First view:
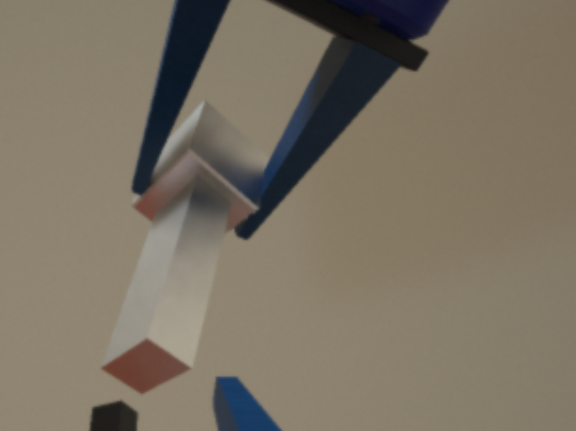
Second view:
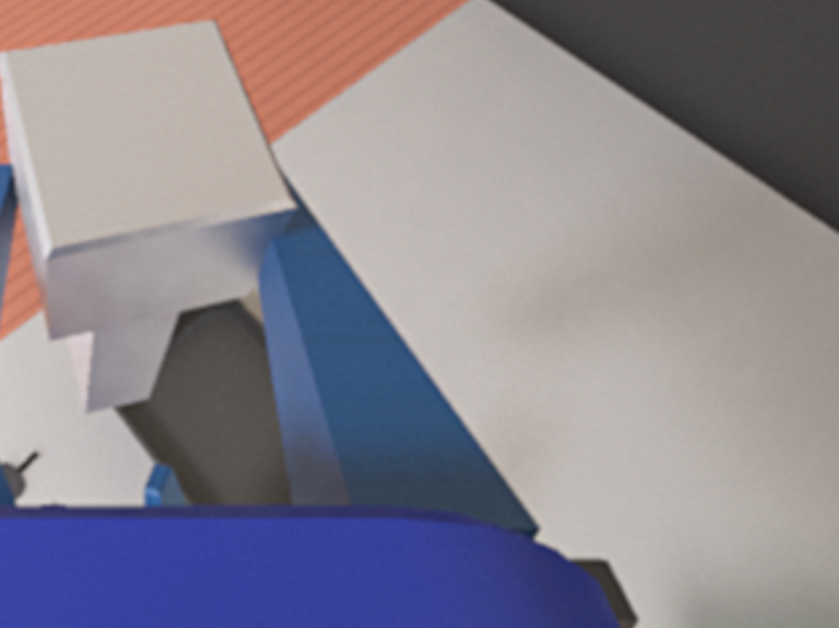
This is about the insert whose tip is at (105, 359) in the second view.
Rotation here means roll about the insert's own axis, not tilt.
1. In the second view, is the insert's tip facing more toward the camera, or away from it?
Away
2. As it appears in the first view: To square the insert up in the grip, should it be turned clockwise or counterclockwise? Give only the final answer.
Counterclockwise
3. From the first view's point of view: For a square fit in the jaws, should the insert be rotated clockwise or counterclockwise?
Counterclockwise
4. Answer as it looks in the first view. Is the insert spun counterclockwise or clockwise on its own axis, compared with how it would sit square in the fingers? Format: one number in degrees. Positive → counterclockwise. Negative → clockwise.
-15
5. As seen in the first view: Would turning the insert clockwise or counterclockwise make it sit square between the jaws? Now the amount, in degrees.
Counterclockwise, 15 degrees
